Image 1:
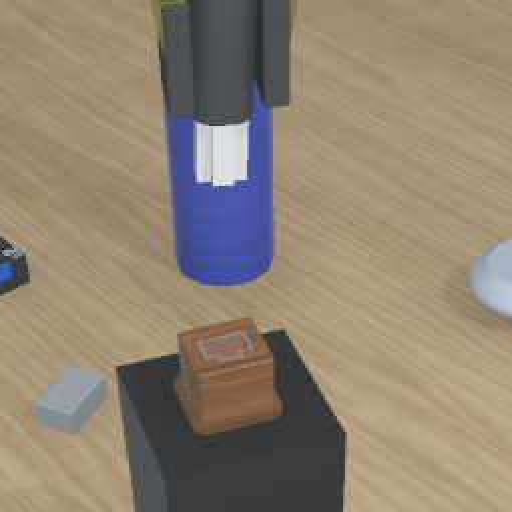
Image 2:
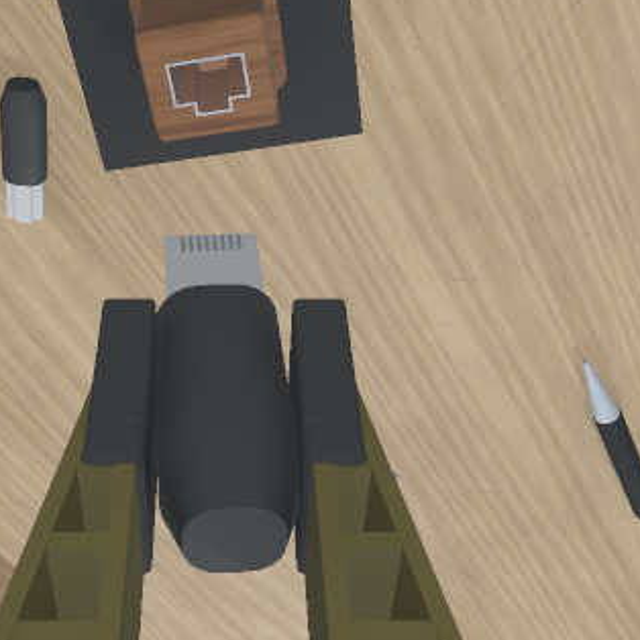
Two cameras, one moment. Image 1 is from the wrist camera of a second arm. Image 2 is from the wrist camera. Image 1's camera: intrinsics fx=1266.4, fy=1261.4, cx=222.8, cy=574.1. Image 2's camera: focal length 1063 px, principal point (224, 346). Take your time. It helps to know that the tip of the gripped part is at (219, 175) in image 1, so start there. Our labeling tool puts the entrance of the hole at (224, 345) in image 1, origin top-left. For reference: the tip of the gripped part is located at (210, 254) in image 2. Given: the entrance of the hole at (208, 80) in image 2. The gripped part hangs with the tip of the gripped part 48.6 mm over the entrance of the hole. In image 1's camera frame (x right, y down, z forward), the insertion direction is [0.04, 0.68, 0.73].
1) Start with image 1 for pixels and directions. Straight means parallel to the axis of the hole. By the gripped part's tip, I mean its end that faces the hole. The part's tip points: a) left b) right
a
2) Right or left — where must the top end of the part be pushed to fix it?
It must be pushed to the left.
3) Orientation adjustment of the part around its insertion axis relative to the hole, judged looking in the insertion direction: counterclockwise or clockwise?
counterclockwise
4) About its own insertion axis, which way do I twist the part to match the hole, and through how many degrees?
Counterclockwise, through 10 degrees.
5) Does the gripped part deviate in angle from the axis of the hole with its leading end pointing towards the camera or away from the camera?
towards
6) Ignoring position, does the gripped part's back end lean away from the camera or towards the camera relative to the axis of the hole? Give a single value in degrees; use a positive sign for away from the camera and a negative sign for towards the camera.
2
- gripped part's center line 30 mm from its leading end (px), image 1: (221, 46)
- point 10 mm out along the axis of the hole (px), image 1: (223, 313)
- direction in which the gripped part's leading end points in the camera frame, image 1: [-0.01, 0.71, 0.71]
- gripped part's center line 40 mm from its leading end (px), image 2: (229, 482)
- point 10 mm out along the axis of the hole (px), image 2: (207, 110)
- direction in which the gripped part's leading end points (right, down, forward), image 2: [-0.06, -0.63, 0.77]
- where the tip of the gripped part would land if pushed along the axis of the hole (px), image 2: (213, 78)
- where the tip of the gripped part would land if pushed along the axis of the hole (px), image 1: (227, 344)
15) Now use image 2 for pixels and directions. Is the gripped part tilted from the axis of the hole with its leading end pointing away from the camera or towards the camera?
away
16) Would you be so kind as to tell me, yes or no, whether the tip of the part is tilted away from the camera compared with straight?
Yes
